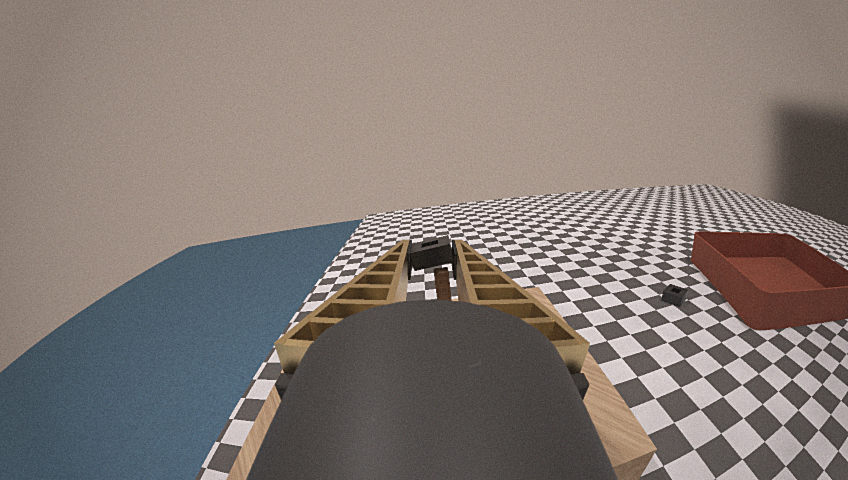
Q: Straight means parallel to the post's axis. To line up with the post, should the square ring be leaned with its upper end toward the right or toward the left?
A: Its upper end should be leaned toward the right.
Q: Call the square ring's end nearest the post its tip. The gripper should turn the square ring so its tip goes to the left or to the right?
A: So the tip goes to the left.
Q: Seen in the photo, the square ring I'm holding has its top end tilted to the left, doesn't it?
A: Yes
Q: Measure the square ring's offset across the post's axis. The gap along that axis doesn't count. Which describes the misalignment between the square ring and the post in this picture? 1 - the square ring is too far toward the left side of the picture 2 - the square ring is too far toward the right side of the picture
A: 1
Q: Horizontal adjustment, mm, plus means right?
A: 3.0 mm
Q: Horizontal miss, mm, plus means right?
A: -3.0 mm
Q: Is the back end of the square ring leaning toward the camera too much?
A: No
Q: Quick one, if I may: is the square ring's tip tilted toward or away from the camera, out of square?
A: Toward
